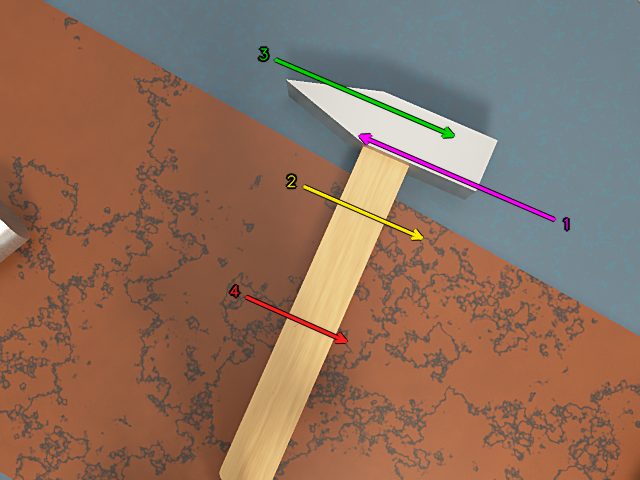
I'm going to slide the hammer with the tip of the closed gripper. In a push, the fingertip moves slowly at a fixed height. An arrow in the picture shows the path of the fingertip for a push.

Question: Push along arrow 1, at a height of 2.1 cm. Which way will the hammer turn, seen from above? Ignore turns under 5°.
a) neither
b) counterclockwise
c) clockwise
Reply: a
